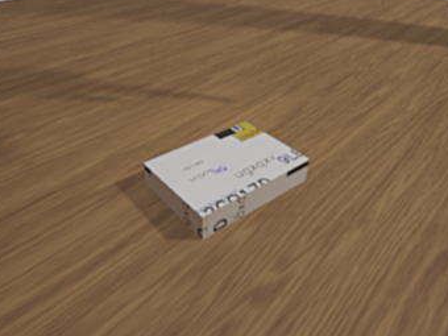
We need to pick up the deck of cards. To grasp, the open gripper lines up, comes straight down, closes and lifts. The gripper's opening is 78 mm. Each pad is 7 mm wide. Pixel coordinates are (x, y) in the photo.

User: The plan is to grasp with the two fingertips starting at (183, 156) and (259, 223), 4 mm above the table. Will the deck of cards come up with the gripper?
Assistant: Yes
